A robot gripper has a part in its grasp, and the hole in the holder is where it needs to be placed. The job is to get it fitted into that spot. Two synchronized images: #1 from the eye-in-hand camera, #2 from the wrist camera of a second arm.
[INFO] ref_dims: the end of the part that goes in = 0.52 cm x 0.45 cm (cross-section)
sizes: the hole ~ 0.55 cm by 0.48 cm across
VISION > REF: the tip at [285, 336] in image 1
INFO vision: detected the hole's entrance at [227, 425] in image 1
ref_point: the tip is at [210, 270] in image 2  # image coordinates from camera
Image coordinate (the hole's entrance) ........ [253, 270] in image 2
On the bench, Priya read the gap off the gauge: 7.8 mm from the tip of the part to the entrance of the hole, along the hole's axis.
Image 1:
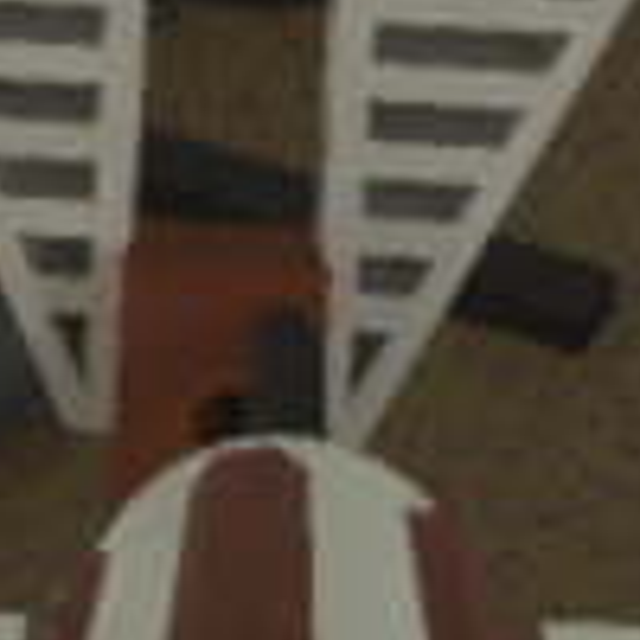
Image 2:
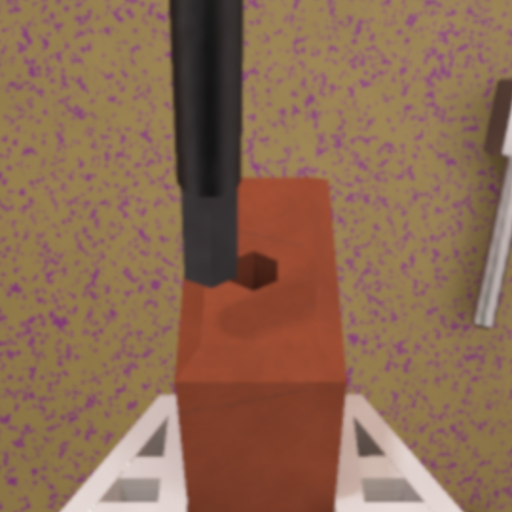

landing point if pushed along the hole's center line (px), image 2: [213, 329]

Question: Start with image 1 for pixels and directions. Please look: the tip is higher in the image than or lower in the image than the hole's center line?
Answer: higher

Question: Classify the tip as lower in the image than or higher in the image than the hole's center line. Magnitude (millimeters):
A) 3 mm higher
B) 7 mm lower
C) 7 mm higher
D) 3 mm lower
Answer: C

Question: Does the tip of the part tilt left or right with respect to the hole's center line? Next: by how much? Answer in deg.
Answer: right, 2 deg

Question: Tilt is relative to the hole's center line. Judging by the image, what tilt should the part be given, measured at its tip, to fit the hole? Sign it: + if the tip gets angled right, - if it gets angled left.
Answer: -2°
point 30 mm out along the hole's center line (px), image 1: [230, 482]
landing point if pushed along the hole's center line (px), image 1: [282, 326]
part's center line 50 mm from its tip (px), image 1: [283, 474]

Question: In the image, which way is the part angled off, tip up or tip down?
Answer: Tip up

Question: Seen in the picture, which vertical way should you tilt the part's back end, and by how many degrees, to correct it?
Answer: Up, 3°
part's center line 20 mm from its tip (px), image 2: [207, 67]

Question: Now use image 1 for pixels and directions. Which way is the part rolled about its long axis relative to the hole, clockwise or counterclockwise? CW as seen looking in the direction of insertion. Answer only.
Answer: counterclockwise

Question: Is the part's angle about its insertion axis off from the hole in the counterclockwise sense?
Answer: Yes.
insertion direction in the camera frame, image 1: [0.01, 0.02, 1.00]

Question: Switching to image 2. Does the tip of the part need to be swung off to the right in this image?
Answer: Yes.

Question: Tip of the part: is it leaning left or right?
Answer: Left.

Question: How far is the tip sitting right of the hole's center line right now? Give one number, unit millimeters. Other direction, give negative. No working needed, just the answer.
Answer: -4
